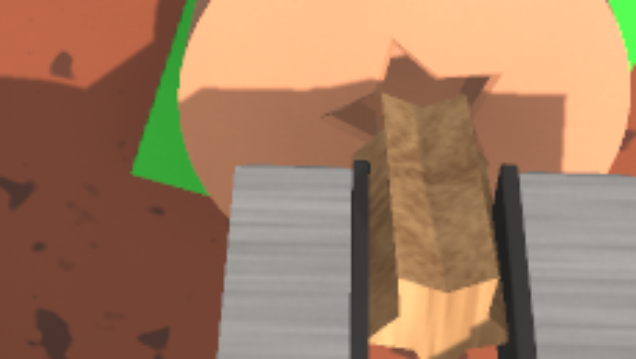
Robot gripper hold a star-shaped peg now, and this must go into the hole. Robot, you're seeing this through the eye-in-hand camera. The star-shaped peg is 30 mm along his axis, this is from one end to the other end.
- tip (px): (420, 138)
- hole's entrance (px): (417, 120)
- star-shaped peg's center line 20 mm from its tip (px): (434, 253)
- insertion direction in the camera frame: [-0.01, -0.56, 0.83]
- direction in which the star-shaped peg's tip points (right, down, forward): [-0.03, -0.63, 0.78]
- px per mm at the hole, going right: 8.1
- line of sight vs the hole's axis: 34°
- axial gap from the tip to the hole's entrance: 2.6 mm
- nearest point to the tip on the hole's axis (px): (418, 132)
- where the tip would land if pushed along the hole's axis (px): (418, 126)

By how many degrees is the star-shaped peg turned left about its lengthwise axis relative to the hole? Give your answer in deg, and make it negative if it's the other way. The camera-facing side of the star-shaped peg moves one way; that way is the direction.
18

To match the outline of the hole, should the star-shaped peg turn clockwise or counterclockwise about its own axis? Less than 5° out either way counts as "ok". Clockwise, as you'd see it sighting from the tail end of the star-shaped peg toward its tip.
clockwise

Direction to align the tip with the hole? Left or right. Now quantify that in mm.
left, 0.1 mm

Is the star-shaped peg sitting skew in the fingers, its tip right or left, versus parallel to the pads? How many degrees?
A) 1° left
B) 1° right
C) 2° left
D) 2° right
C

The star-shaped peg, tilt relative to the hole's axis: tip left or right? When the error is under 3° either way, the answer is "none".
none

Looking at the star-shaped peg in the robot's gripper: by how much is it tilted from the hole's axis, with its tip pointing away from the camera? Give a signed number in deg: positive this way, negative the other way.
-5

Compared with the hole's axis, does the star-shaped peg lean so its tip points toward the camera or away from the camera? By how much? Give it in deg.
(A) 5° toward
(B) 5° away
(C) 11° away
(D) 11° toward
A
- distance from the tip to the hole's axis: 0.9 mm
